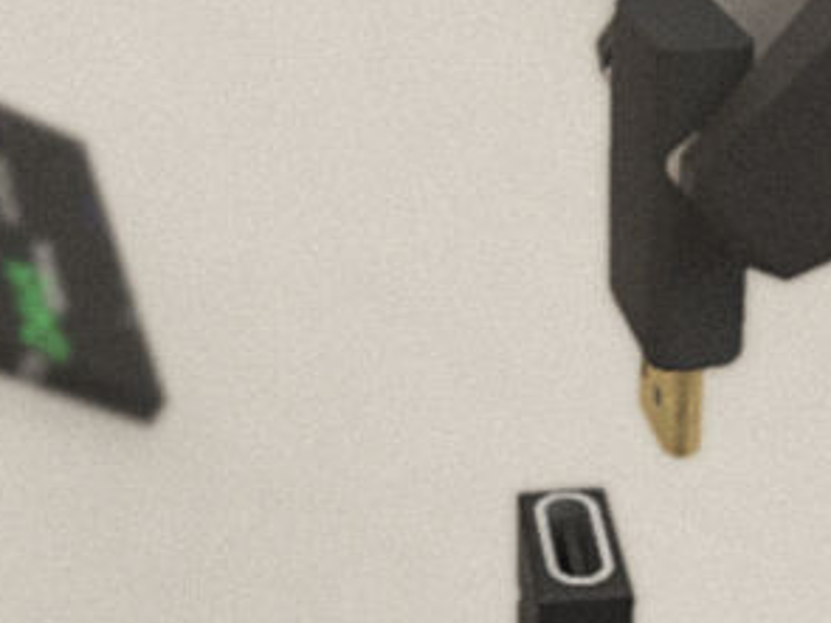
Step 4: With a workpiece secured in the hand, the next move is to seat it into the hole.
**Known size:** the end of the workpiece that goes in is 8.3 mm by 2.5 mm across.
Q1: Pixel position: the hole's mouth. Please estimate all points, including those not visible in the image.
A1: [573, 537]
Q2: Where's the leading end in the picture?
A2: [668, 428]
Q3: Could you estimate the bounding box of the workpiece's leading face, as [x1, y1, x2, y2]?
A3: [638, 398, 700, 461]
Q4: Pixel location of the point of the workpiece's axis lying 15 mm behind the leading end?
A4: [676, 197]
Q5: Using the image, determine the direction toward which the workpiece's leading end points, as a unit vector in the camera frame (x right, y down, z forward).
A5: [0.00, 0.87, 0.49]
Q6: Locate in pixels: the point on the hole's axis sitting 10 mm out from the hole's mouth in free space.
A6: [575, 403]
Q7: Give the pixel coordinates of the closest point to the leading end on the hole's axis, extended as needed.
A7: [575, 434]
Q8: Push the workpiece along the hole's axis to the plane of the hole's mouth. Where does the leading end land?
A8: [663, 531]
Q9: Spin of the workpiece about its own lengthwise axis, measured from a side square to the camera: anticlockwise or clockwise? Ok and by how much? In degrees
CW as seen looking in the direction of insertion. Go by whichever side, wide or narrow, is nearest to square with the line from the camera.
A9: Anticlockwise, 14.8°
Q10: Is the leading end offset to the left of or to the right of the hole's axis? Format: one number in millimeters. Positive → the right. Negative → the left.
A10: 5.7
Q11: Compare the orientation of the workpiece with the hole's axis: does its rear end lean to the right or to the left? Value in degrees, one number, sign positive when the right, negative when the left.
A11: -1.0
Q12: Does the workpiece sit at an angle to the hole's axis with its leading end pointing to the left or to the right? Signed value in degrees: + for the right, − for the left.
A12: 1.0
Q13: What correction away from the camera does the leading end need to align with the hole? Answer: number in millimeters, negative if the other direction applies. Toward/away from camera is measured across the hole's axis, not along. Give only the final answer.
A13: -1.0
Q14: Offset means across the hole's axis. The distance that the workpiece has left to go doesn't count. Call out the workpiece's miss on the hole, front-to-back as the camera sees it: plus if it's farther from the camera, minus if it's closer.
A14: +1.0 mm
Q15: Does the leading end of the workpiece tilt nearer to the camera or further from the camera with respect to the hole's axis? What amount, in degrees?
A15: Nearer, 4.2°
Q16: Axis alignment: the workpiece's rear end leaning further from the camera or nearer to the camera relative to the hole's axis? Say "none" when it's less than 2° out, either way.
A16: Further
